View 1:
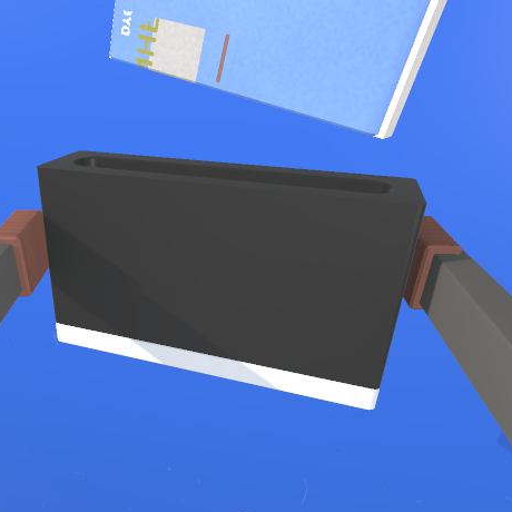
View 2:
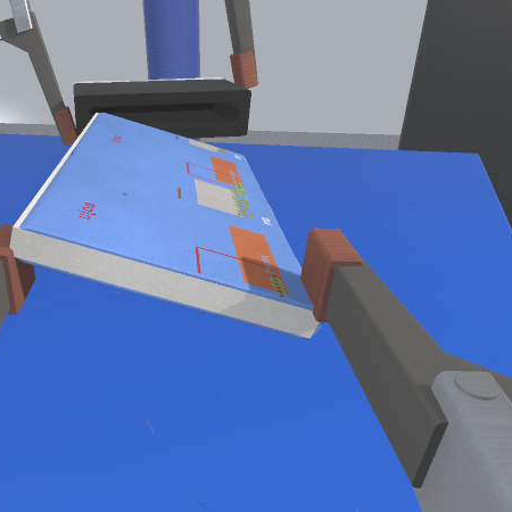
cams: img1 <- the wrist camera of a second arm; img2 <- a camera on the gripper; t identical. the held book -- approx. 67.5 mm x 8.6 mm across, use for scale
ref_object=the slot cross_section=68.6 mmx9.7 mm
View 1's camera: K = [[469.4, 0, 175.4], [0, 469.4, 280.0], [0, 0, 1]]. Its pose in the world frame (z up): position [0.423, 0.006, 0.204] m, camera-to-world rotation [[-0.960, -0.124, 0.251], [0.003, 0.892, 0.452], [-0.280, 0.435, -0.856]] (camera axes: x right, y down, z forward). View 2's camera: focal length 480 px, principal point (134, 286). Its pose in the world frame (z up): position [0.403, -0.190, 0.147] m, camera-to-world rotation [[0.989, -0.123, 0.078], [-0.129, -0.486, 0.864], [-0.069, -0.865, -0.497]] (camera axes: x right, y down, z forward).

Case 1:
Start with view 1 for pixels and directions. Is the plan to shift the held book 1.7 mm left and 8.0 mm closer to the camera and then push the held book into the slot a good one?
No. Tilt the held book's back end 10.3° left and 2.7° farther from the camera, pivoting on its tip. Twist it 16.5° counterclockwise, as seen from its back end. Then make that move, and slide it straight in.
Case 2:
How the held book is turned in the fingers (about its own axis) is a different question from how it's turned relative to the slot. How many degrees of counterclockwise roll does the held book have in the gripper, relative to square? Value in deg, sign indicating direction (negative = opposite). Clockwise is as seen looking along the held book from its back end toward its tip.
-16.5
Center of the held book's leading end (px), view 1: (231, 91)
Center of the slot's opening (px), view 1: (219, 172)
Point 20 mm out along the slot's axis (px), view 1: (224, 70)
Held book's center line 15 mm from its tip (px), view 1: (249, 12)
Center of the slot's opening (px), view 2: (164, 116)
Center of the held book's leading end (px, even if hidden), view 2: (170, 143)
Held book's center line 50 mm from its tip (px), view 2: (170, 178)
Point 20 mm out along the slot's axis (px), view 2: (172, 125)
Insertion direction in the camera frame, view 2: [-0.12, -0.50, 0.86]
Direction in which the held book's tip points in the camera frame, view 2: [0.07, -0.50, 0.86]
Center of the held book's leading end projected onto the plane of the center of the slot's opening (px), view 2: (164, 135)
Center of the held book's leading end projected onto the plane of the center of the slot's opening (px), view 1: (227, 164)
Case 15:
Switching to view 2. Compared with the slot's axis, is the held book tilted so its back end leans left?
Yes
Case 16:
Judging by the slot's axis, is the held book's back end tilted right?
No
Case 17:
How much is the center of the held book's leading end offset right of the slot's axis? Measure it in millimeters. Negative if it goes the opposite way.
0.3
